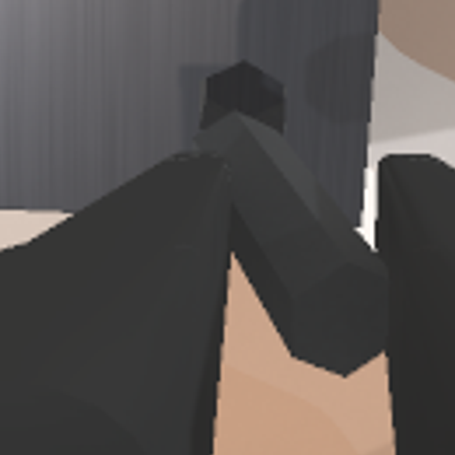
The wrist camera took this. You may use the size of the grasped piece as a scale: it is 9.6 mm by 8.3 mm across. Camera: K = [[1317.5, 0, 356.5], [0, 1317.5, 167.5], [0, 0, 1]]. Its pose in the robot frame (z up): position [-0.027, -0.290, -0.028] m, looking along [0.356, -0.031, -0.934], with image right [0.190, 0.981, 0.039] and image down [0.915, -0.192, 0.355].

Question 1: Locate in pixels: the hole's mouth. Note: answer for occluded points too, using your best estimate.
(242, 107)
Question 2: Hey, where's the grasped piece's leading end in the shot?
(235, 157)
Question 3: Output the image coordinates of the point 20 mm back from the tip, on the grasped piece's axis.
(292, 241)
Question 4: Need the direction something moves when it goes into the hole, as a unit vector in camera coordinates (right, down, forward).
[-0.04, -0.36, 0.93]
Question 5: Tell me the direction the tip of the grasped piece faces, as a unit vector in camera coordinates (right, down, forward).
[-0.32, -0.35, 0.88]
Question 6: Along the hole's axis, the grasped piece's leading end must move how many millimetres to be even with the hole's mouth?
17.0 mm
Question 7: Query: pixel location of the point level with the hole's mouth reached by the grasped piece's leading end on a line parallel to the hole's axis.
(242, 103)
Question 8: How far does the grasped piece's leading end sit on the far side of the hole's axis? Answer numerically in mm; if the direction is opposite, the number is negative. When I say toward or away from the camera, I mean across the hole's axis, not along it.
-0.5
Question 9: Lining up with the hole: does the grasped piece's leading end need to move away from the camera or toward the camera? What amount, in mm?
0.5 mm away
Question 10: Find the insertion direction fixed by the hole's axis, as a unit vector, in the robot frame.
[0.00, 0.00, -1.00]
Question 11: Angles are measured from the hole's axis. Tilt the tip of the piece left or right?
Right
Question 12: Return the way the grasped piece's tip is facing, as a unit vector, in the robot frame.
[-0.07, -0.27, -0.96]
